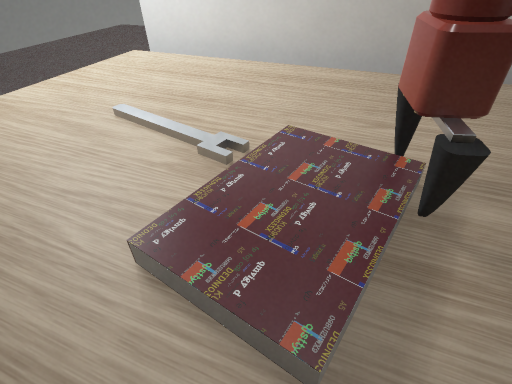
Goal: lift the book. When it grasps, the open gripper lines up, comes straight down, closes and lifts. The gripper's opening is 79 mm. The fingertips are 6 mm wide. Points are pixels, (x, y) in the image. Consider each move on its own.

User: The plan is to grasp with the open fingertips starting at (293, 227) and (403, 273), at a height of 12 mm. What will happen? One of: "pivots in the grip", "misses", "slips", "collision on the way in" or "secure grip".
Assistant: collision on the way in

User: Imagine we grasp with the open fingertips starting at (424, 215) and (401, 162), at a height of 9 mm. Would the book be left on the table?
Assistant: Yes
